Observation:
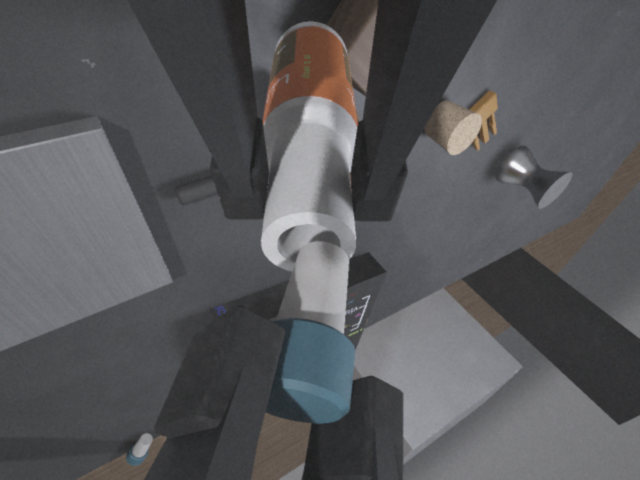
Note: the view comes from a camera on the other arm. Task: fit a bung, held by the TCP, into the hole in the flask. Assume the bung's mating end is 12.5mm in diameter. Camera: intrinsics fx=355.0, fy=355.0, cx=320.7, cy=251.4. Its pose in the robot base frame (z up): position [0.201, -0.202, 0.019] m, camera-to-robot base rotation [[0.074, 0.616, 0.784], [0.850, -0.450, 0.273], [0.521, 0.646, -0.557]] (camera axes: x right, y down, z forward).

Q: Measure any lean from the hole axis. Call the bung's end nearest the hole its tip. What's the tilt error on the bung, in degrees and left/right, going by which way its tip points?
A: 10° right
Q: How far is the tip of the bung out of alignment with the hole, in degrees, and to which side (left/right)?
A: 10 degrees, right
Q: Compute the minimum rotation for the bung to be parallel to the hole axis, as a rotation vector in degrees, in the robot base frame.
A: [-10, 2, 1]
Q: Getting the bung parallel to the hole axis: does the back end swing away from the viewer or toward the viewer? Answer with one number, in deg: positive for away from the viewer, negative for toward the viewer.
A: 2
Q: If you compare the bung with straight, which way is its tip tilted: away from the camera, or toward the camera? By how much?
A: Away from the camera, 2 degrees
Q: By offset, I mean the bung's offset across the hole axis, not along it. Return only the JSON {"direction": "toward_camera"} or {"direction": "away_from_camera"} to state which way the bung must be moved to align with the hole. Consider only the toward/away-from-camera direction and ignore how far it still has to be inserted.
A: {"direction": "toward_camera"}
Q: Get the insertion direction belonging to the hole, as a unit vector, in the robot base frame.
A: [0.02, 0.51, -0.86]
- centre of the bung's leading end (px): (323, 259)
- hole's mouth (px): (308, 246)
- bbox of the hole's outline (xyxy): [276, 224, 340, 265]
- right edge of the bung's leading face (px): (348, 262)
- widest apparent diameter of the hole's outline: 64 px
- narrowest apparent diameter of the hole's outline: 41 px
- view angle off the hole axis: 50 degrees
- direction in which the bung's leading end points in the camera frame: [0.16, -0.75, 0.65]
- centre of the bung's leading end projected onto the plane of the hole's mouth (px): (323, 255)
